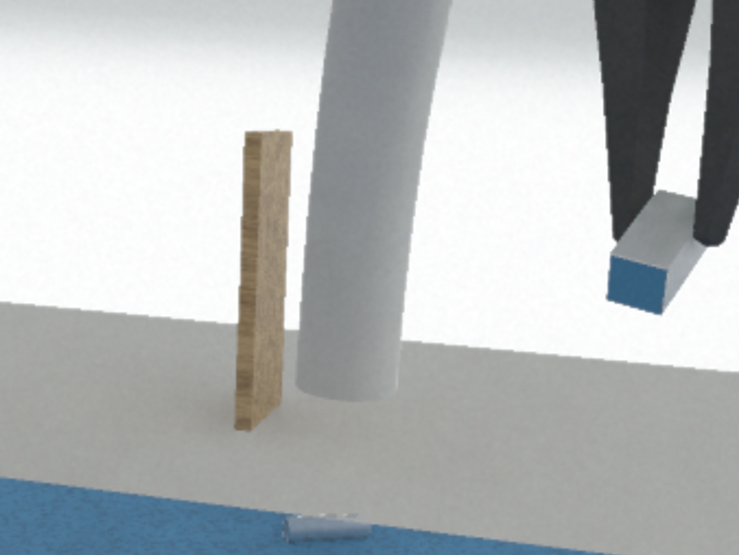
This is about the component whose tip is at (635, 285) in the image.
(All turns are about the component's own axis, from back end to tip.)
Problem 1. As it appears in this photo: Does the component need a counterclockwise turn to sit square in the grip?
yes

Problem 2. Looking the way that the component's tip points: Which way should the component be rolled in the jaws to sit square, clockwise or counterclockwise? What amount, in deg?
clockwise, 22 degrees

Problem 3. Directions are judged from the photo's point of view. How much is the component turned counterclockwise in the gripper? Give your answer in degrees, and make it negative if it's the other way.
-22
